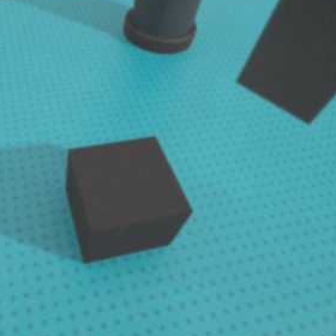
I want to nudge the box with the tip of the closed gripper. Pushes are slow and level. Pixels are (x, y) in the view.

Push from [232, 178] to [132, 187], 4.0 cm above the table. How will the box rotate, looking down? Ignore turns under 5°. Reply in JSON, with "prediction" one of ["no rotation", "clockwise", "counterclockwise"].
{"prediction": "no rotation"}
